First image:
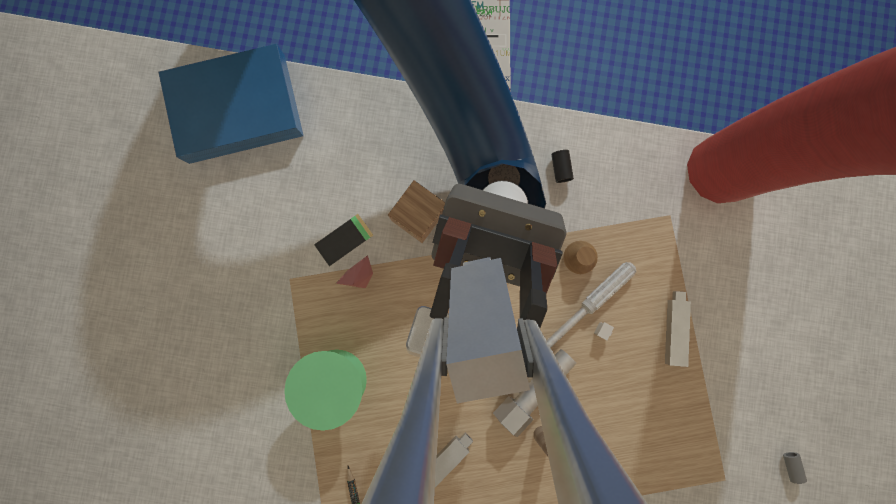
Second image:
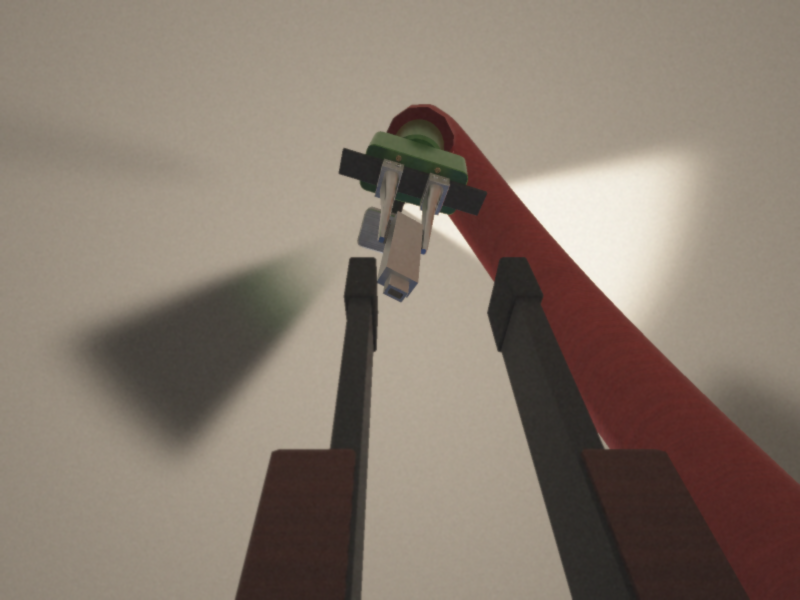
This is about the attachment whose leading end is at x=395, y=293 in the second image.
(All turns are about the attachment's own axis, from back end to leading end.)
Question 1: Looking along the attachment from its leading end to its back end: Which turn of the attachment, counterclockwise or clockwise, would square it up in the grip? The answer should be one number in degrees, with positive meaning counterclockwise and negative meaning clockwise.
13

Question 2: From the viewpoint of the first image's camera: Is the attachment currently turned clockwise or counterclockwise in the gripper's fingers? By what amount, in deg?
counterclockwise, 13 deg

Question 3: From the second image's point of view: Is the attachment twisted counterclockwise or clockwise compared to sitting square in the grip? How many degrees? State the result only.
clockwise, 13 deg
